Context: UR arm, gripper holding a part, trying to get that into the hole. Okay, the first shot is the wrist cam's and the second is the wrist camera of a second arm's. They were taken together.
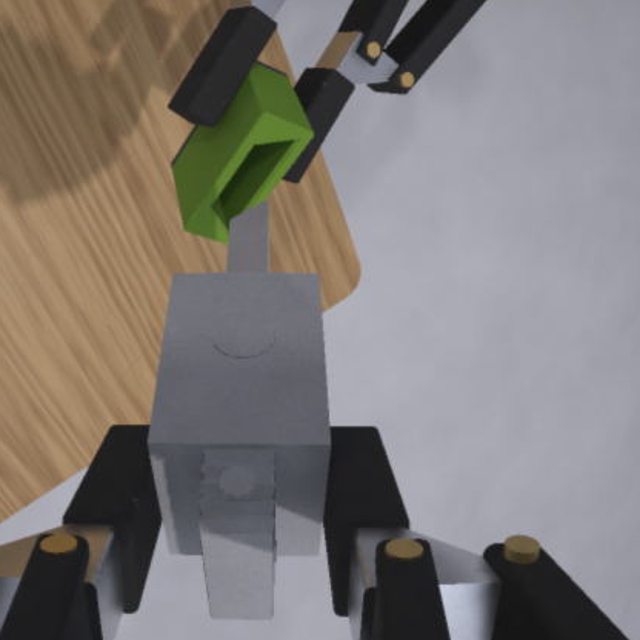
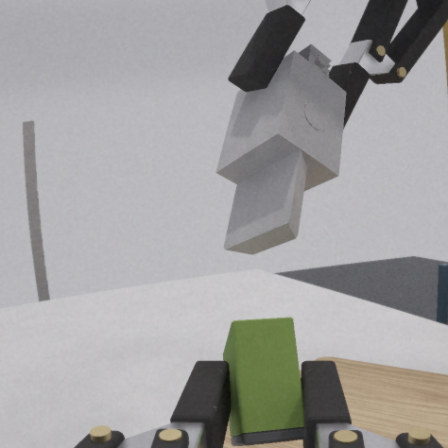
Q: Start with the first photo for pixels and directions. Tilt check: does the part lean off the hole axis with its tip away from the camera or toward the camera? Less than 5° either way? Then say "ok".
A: Away

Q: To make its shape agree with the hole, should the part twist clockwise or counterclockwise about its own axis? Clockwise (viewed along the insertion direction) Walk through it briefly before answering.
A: Across its tip, its midline runs from (232, 256) to (267, 256)
Matched to the hole, that would run from (235, 249) to (265, 264)
So it's rolled about 32° counterclockwise
=> Clockwise

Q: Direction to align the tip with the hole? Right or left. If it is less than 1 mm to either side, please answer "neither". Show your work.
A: Tip at (250, 256), hole at (246, 183)
Gap along the axis ≈ 31.0 mm
Pushed straight in, it lands at (227, 175)
Its miss has a component of 16.4 px left
Scale that way ≈ 3.8 px/mm
Offset = 16.4 / 3.8 = 4.3 mm
=> Right

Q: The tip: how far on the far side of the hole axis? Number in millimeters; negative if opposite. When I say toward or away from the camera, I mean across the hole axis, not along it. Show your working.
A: The first photo: tip at (250, 256), hole at (246, 183)
The second photo: tip at (263, 242), hole at (253, 337)
Let g be the gap along the axis, d the offset away from the first photo's camera, and s the offset to the right in the first photo
s ≈ -4.3 mm
In the first photo it looks 16.5 mm out along the axis: 0.65 g + 0.76 d + 0.01 s = 16.5
In the second photo it looks 30.1 mm out along the axis: 0.97 g - 0.14 d + 0.17 s = 30.1
Solving: g = 31.1 mm, d = -4.8 mm
=> -4.8

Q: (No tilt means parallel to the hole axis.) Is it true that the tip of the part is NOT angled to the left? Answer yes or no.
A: yes

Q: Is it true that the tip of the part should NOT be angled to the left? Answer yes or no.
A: no
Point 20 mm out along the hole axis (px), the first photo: (262, 233)
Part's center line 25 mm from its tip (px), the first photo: (247, 329)
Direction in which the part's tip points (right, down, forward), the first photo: [0.02, -0.71, 0.70]
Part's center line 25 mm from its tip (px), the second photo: (274, 178)
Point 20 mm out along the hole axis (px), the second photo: (247, 275)
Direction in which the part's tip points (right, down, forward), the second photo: [-0.14, 0.95, -0.29]
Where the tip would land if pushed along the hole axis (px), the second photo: (273, 336)

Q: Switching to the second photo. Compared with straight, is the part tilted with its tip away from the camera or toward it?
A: It's tilted with its tip toward the camera.
